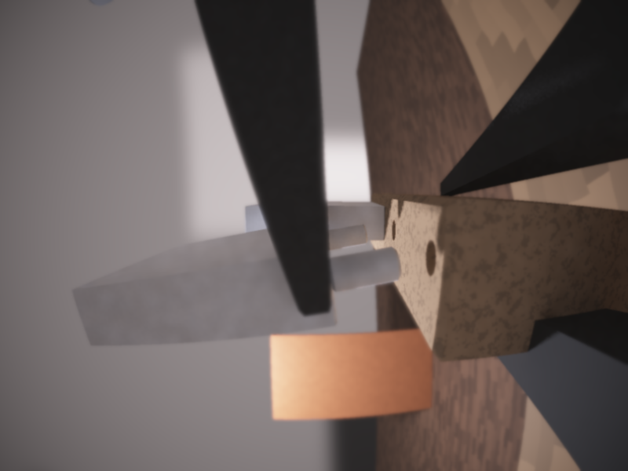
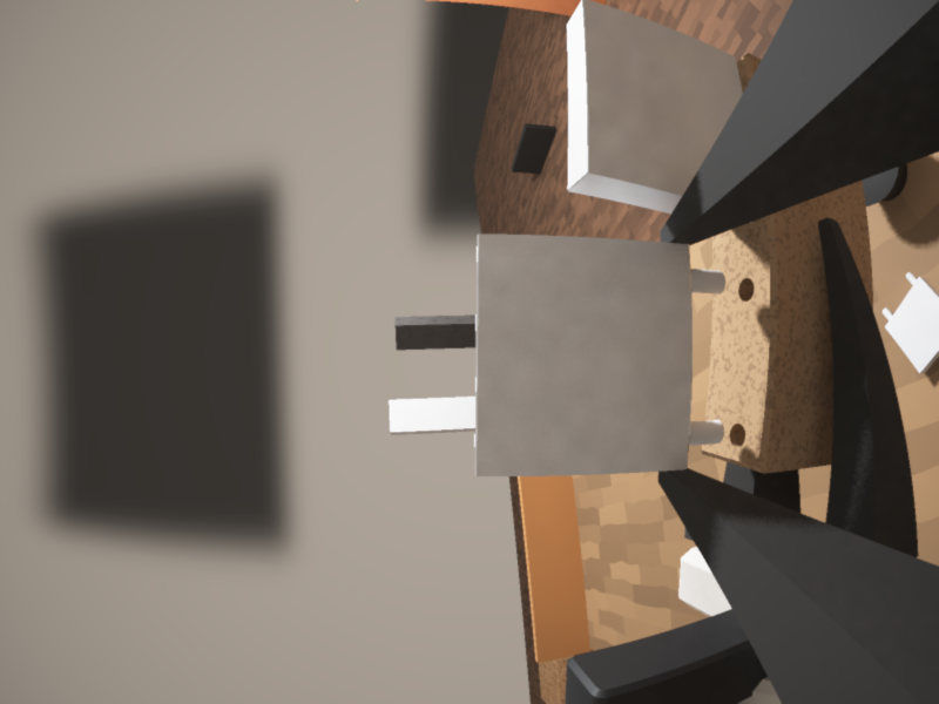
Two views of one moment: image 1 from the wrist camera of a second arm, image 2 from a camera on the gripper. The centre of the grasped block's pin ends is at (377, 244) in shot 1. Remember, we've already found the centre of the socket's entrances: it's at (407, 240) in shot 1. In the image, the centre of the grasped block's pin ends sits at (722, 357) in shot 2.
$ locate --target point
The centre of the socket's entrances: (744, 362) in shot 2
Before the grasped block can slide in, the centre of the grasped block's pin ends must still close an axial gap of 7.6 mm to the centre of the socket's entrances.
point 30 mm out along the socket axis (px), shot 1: (290, 238)
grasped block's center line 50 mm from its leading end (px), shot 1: (194, 275)
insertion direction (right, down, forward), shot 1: [1.00, 0.01, -0.09]
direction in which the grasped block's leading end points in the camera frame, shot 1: [0.98, -0.17, -0.05]
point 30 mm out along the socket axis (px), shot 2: (660, 354)
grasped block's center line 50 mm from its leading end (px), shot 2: (548, 355)
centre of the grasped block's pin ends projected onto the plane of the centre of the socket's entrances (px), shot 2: (741, 359)
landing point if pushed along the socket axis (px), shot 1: (406, 244)
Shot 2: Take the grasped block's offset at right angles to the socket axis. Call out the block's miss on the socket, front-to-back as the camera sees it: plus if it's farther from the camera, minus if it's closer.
+1 mm
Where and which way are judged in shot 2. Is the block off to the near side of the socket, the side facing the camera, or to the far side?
far
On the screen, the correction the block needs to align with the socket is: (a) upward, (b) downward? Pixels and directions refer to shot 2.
(b) downward
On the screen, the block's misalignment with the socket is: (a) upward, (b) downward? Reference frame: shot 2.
(a) upward
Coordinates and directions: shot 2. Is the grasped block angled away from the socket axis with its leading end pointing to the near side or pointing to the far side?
near side
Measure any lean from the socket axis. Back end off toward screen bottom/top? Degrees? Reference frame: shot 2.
Toward screen bottom, 4°
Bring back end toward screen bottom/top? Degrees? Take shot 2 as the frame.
Toward screen top, 4°
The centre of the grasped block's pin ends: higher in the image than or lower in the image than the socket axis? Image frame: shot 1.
lower
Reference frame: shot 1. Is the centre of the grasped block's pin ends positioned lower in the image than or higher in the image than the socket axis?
lower
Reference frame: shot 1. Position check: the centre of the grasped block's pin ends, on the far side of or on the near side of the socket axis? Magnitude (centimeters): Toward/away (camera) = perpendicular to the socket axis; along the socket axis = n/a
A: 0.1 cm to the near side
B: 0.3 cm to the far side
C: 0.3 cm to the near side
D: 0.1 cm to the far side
D
